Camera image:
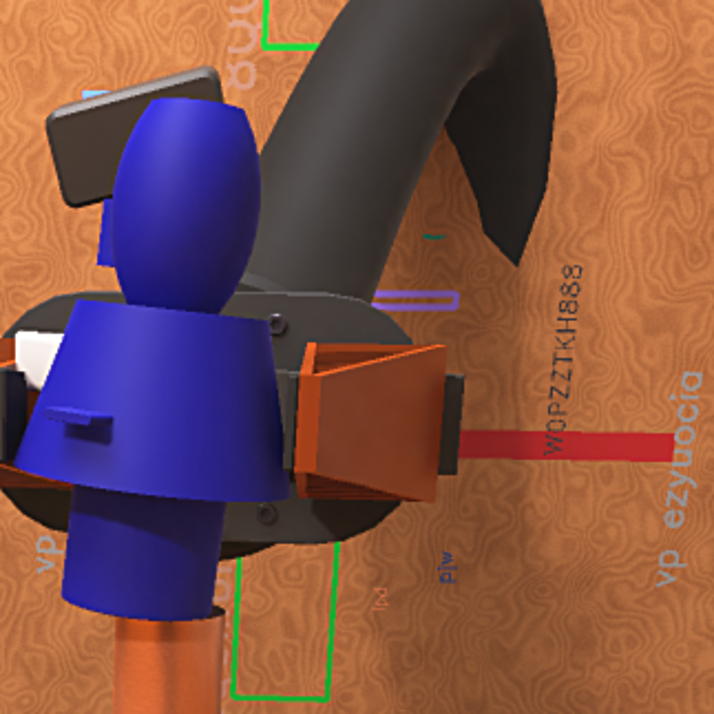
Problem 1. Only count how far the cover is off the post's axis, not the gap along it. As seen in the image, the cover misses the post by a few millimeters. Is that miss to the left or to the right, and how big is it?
To the left, 6.1 mm

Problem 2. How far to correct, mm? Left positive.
-6.1 mm

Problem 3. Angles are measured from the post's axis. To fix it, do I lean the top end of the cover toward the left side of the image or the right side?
Left side
